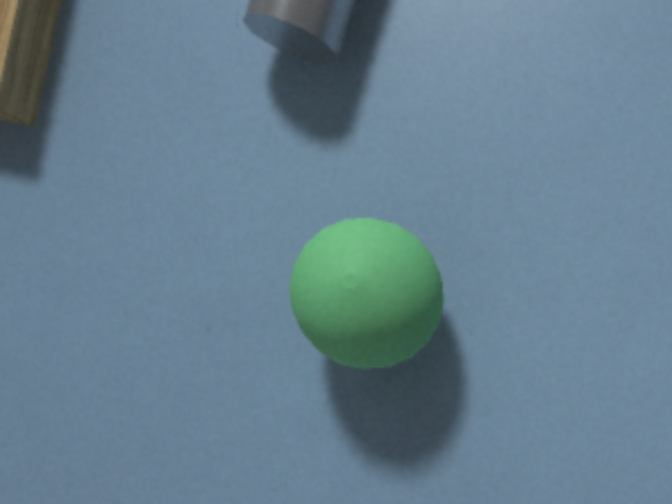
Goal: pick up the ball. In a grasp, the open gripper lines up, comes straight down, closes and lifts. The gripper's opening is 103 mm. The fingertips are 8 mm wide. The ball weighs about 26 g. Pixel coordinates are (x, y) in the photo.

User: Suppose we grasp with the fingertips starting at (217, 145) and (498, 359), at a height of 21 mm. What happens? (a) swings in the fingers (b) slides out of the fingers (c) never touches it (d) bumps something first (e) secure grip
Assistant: e
